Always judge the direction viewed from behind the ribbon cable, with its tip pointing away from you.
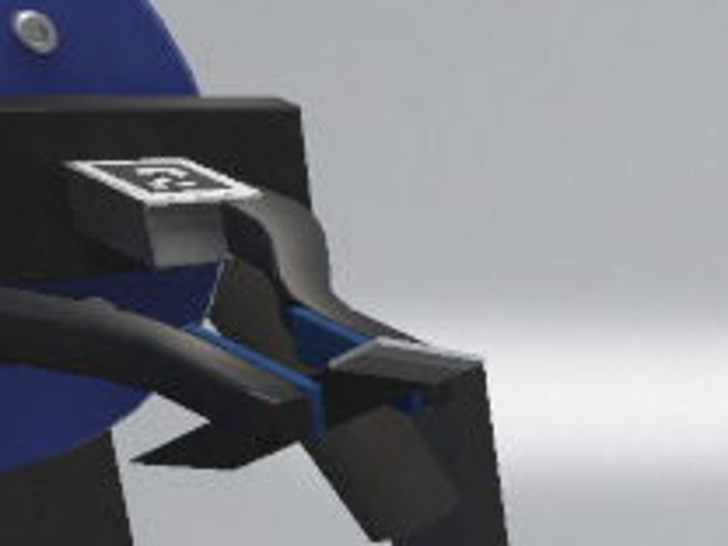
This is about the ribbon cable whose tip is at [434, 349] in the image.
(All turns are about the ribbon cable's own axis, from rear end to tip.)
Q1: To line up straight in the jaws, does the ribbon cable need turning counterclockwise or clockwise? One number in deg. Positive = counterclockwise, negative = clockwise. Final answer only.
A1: -19
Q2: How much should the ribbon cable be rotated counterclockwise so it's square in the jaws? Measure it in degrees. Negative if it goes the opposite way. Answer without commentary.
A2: -19
